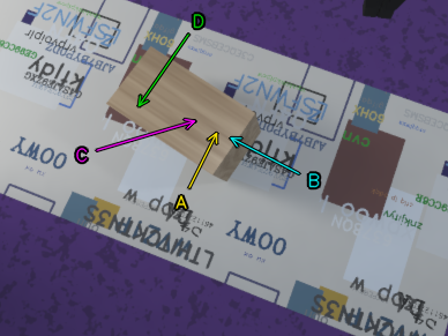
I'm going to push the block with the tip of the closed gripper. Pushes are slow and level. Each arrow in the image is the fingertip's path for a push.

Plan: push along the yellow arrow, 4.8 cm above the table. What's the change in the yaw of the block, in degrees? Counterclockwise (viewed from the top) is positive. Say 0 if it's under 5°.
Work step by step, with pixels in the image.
The push goes from (189, 187) to (216, 133).
In the image, it goes mostly up.
The center of mass is at (191, 119). Projected to the push's height, it's at (185, 112).
The push's line passes right of the center of mass.
Pushing up, right of the center of mass, turns it counterclockwise.
Answer: 31
